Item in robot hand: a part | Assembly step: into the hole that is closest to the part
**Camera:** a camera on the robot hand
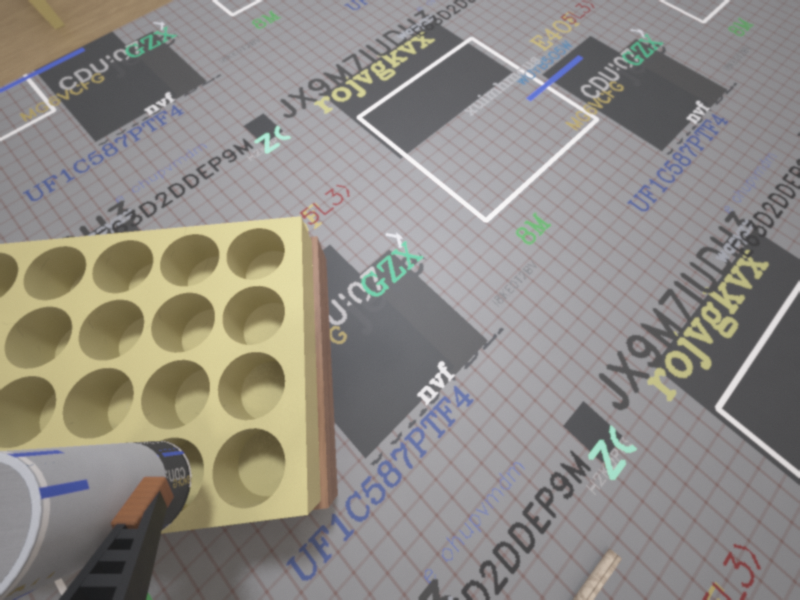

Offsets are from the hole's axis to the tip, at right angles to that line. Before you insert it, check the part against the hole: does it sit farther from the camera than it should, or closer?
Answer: Closer
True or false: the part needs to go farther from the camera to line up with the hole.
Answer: True
